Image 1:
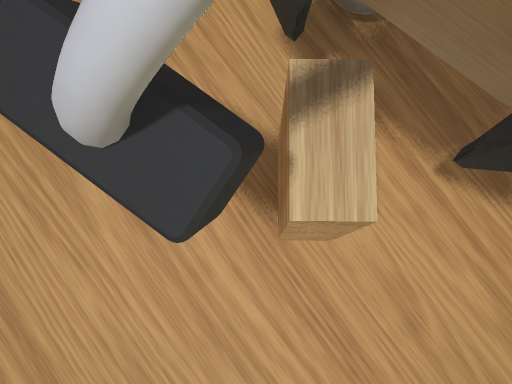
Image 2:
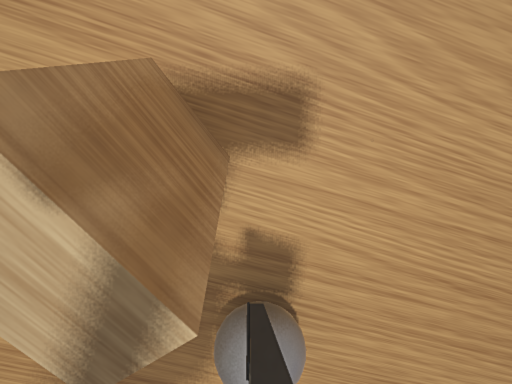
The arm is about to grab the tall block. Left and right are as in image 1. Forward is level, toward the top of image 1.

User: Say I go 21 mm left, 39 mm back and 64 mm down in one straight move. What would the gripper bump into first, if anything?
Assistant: The tall block
